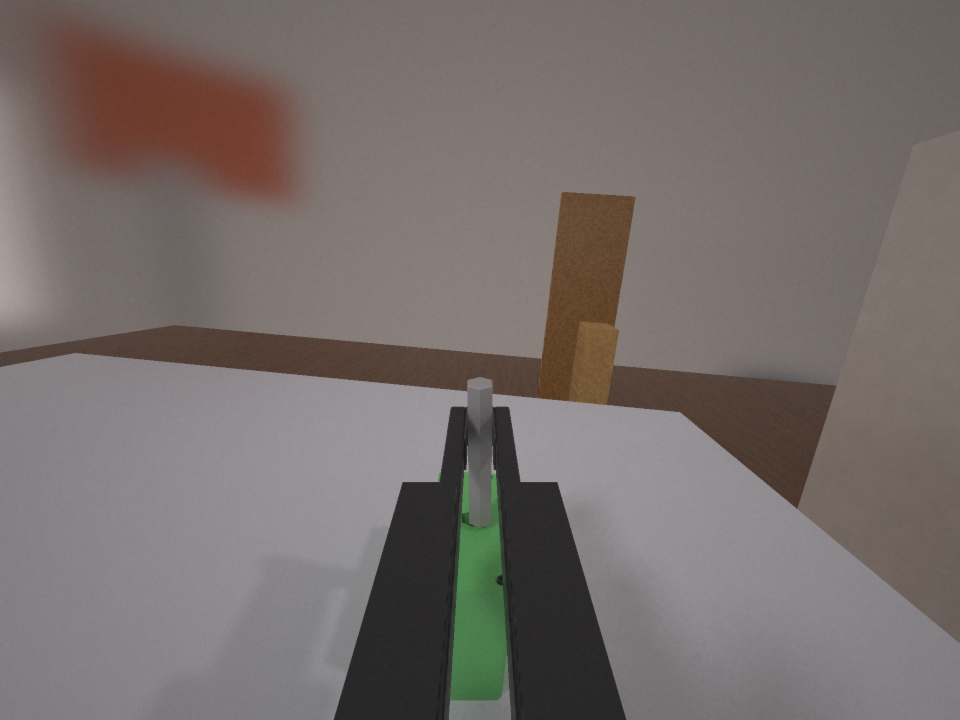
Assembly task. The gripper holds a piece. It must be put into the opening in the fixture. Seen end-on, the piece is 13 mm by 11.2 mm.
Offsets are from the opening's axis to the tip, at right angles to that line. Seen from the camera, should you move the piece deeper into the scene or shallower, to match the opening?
Deeper

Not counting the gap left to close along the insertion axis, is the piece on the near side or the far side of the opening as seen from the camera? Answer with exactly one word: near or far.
near

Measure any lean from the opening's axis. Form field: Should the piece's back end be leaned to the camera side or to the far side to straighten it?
The back end should be leaned 8° to the far side.

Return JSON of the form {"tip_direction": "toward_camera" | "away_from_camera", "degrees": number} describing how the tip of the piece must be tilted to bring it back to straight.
{"tip_direction": "toward_camera", "degrees": 8}

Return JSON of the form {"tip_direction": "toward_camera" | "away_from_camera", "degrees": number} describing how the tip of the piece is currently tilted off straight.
{"tip_direction": "away_from_camera", "degrees": 8}

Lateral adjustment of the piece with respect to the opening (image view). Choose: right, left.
Left

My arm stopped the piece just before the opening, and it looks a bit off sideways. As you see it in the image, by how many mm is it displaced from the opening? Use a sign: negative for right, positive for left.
-4 mm

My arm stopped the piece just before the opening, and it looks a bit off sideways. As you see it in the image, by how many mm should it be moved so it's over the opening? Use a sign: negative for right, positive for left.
+4 mm

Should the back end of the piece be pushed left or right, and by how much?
Right, 4°
